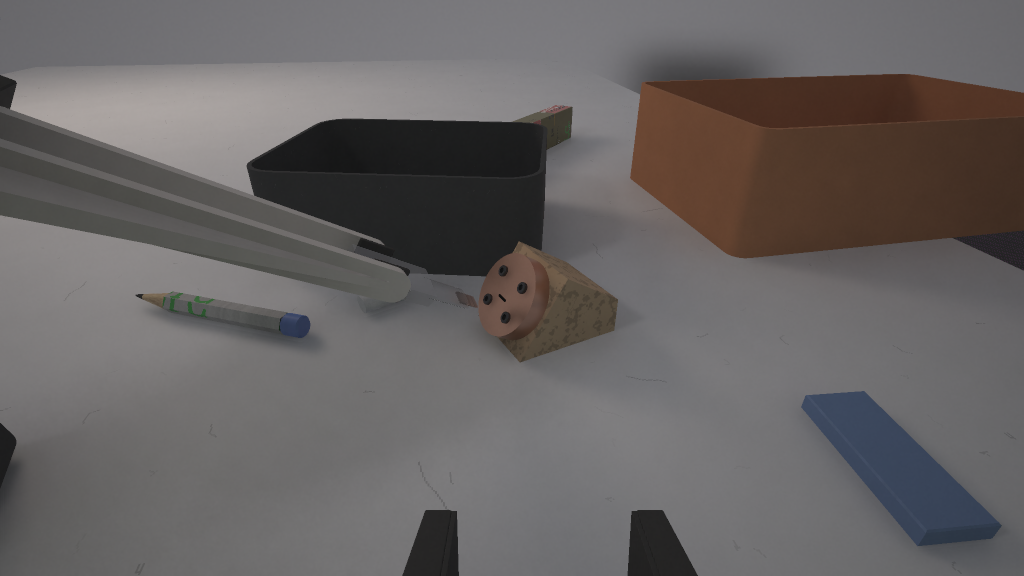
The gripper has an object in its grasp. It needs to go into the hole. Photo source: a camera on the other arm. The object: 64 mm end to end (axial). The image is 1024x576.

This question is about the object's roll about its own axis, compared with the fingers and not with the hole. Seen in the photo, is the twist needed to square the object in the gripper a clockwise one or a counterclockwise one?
It's a counterclockwise twist.

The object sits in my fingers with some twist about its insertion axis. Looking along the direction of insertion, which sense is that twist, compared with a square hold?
Clockwise

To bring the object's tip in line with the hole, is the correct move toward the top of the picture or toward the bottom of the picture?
Up

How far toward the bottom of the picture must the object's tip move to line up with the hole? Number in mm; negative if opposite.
-6

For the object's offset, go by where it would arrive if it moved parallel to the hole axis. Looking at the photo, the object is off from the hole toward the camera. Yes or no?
No

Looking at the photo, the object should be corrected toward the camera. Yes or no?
Yes

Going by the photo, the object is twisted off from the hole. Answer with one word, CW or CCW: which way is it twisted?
CW

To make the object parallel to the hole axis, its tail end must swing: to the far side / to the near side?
Far side

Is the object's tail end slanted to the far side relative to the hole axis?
No

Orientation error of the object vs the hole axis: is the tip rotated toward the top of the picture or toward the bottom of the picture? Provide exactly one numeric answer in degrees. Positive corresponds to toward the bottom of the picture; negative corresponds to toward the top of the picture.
0

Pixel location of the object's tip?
(475, 302)

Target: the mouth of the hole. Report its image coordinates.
(502, 297)

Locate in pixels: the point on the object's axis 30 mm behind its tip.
(424, 286)

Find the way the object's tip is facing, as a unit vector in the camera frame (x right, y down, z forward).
[0.63, 0.23, 0.74]

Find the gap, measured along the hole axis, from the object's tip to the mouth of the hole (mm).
11 mm

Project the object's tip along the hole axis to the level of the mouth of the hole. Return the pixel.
(493, 308)
